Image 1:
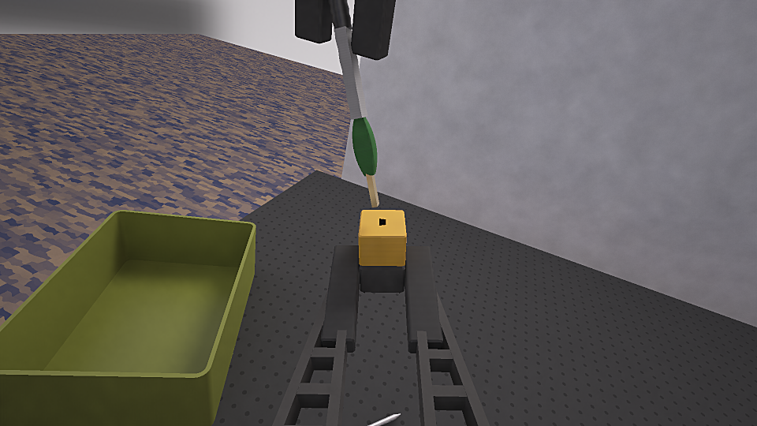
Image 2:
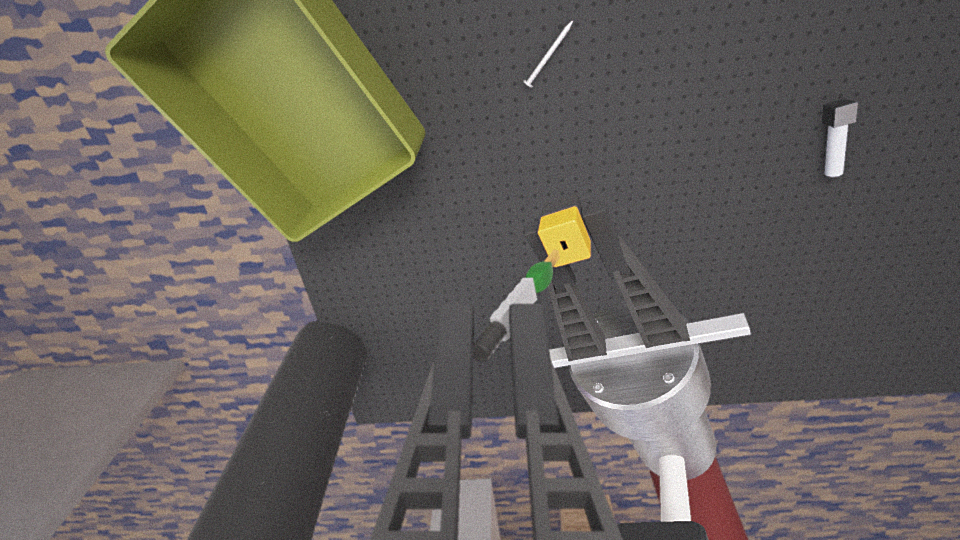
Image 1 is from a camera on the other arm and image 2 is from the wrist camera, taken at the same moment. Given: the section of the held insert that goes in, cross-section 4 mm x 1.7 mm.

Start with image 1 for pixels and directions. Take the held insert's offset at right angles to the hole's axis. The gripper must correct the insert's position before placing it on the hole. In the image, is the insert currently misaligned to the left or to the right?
To the left
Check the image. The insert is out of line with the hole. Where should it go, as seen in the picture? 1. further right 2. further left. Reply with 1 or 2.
1
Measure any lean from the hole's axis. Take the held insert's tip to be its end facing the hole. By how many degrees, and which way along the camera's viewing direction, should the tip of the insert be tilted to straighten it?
13° away from the camera
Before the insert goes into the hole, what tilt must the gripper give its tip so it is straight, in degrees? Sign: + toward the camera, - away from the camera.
-13°
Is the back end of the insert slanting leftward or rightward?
It slants leftward.
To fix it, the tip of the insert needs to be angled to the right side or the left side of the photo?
It needs to be angled to the left side.
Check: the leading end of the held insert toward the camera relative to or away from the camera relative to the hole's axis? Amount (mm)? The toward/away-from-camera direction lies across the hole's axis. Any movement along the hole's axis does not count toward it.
0.5 mm away
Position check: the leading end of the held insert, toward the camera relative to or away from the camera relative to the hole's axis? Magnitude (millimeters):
0.5 mm away
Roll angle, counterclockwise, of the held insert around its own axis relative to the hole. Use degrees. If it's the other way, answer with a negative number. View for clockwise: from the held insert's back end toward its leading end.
-10
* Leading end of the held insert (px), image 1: (375, 205)
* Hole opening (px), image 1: (382, 222)
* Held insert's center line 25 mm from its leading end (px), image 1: (361, 127)
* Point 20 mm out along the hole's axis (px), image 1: (382, 165)
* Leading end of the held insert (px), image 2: (557, 254)
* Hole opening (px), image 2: (564, 245)
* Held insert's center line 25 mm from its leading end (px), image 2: (533, 284)
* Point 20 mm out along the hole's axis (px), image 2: (560, 276)
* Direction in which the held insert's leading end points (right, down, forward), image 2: [0.45, -0.42, 0.79]
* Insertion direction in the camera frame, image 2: [0.21, -0.56, 0.80]
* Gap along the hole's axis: 5.9 mm
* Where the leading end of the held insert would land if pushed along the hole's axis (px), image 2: (558, 245)
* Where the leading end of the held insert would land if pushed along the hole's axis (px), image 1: (375, 221)
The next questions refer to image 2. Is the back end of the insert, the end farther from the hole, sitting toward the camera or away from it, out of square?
Toward the camera
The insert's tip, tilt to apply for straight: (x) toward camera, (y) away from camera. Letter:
x
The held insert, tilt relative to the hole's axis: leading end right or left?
Right
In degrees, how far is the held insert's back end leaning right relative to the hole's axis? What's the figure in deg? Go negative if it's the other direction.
-15
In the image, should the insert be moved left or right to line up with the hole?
Right
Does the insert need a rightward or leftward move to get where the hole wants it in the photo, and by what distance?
Rightward, 2.2 mm
